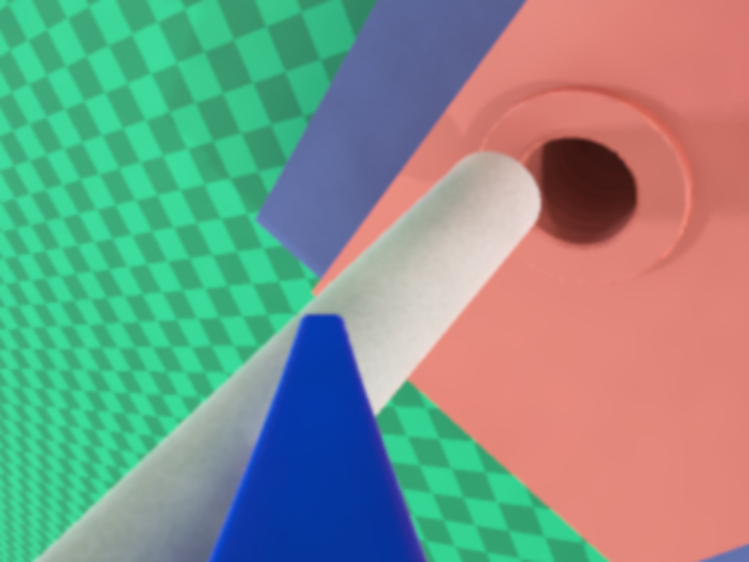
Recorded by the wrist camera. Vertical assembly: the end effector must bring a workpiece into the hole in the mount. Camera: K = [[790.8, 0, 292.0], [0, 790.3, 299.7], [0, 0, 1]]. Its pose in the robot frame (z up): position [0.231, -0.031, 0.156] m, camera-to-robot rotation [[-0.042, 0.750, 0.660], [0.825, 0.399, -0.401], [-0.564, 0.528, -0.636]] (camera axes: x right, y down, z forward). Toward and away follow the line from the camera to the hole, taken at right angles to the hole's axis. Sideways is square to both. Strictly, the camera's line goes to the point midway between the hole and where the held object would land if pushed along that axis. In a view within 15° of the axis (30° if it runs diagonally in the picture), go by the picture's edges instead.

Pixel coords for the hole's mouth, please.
(573, 194)
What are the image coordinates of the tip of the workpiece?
(493, 196)
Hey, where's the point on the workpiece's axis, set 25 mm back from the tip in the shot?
(412, 282)
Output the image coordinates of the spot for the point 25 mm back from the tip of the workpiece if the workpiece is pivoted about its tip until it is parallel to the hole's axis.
(414, 282)
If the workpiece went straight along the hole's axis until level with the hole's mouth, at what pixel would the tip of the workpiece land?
(510, 176)
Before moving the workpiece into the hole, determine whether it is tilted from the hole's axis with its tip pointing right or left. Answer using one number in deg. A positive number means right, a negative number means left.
1
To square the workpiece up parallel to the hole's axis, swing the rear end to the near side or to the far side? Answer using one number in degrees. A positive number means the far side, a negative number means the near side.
0
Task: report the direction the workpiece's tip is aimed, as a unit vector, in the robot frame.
[0.00, 0.01, -1.00]
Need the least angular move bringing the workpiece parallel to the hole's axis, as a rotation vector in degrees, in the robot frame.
[-1, 0, 0]
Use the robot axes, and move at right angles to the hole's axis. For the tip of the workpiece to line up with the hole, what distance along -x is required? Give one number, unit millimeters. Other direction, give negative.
0.8
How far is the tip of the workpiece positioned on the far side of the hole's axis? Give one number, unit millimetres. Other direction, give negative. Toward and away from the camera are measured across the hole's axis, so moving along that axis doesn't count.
4.1
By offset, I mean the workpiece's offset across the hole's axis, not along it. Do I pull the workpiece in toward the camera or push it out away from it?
Pull it in toward the camera, 4.1 mm.
